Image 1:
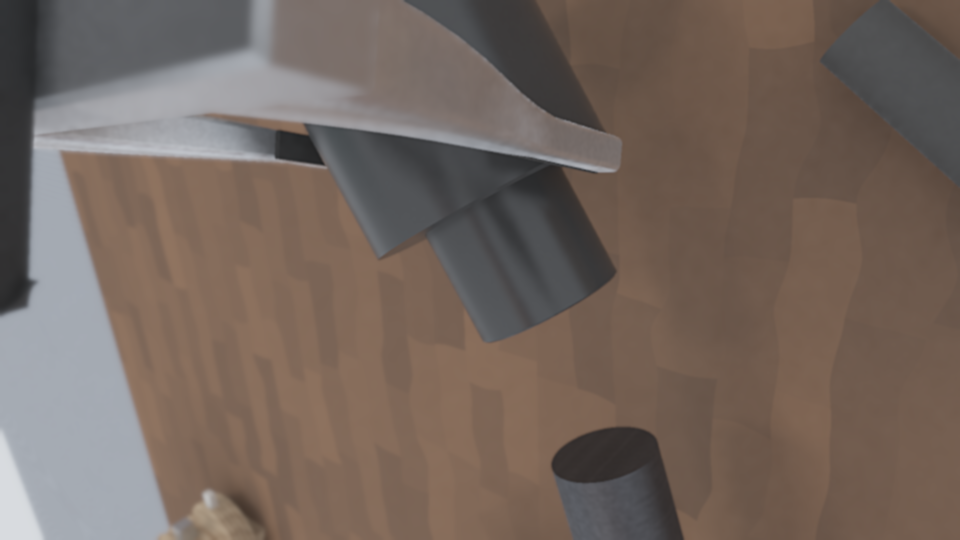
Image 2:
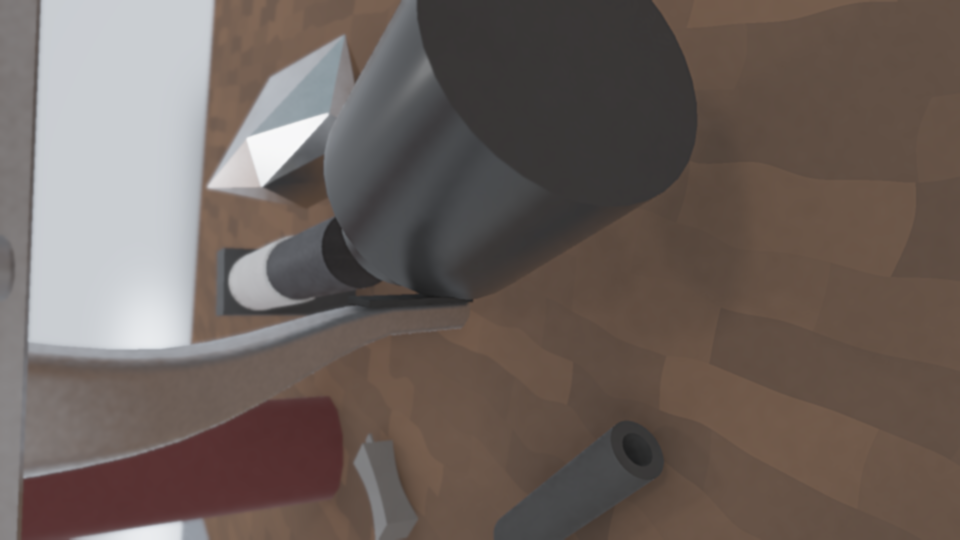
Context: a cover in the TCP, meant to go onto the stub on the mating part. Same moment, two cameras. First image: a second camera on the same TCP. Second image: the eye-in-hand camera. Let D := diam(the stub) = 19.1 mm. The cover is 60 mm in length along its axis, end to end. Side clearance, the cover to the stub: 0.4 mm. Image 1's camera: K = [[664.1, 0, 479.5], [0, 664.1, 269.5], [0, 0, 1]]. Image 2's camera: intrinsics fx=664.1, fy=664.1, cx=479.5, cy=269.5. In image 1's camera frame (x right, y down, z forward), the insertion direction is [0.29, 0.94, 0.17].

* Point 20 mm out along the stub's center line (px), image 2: (394, 237)
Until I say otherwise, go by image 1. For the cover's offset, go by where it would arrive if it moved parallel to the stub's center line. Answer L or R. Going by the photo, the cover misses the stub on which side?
L
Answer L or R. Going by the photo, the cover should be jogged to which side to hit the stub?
R
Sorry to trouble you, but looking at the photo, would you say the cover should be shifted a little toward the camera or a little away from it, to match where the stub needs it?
away
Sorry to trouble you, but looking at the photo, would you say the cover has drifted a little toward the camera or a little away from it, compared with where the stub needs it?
toward
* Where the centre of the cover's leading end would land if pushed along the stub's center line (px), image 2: (351, 244)
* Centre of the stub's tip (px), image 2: (360, 248)
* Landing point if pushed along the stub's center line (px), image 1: (593, 458)
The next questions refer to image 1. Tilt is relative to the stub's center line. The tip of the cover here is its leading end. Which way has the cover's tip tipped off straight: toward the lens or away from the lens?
Toward the lens, by 6°.
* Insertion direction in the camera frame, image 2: [-0.52, 0.09, 0.85]
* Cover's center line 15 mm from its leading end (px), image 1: (506, 227)
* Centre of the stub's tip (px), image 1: (603, 452)
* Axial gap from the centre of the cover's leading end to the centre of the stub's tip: 28.4 mm
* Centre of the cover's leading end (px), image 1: (549, 306)
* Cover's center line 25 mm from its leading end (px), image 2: (454, 172)
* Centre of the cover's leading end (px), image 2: (401, 227)
